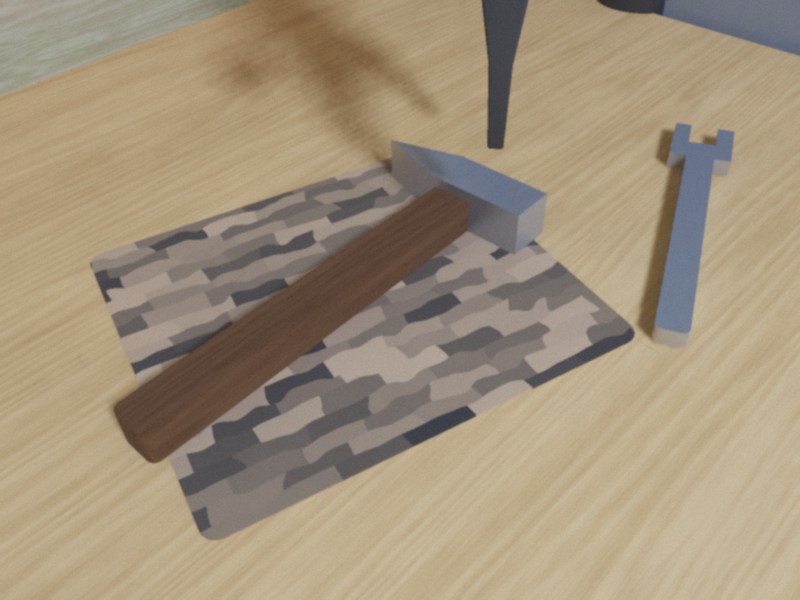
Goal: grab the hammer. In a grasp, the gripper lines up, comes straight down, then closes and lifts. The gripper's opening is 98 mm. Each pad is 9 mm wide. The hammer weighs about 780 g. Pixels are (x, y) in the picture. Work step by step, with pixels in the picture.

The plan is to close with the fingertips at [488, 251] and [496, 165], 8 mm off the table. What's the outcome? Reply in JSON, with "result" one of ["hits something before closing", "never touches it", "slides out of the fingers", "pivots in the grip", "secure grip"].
Way in: clear.
The fingers overlap it by 23 mm from their tips.
Width at the pads: 38 mm
Once gripped, the pads press on it about 25° from head-on.
Weight: about 780 g
Center of mass: [454, 207], 24 mm horizontally from the middle of where it's gripped
That's more twist than the pads can resist.
Answer: {"result": "pivots in the grip"}
